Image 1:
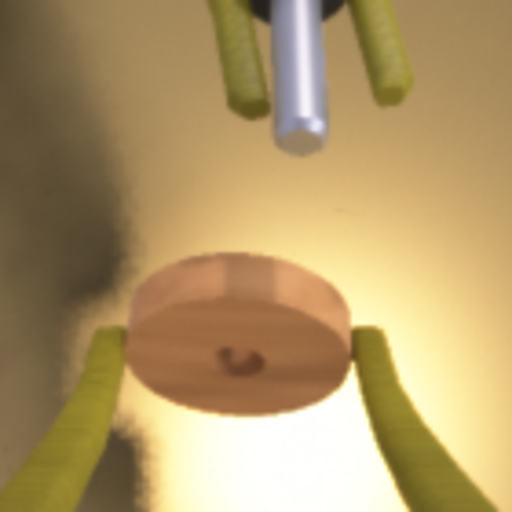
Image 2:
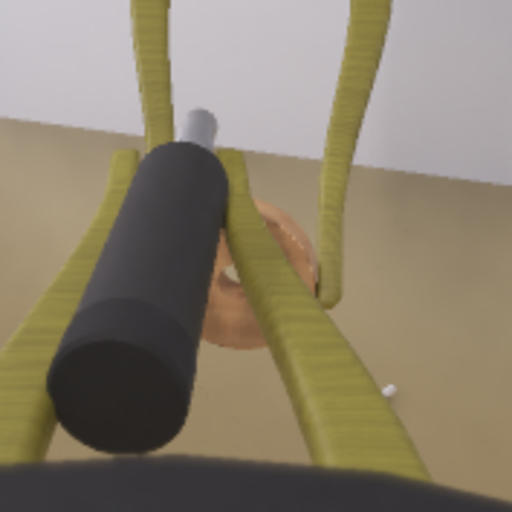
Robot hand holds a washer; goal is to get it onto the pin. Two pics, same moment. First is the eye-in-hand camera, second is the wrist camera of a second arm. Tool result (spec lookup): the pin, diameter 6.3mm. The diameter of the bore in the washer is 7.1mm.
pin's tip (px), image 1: [301, 142]
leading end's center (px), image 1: [240, 317]
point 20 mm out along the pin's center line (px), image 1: [308, 287]
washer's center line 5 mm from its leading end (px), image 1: [238, 350]
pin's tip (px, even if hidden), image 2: [200, 123]
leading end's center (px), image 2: [236, 282]
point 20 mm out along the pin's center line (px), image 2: [211, 88]
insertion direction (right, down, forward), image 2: [-0.16, 0.33, -0.93]
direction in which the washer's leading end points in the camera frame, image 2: [-0.22, 0.30, -0.93]
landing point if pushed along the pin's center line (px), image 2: [236, 285]
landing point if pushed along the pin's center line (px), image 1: [240, 310]
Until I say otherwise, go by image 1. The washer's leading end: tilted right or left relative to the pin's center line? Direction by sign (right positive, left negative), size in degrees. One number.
3.2
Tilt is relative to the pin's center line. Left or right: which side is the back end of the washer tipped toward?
Left
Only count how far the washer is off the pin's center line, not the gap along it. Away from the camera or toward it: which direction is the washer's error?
Away from the camera.
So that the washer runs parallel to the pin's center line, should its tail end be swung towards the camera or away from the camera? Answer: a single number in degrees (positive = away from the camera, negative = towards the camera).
-1.4
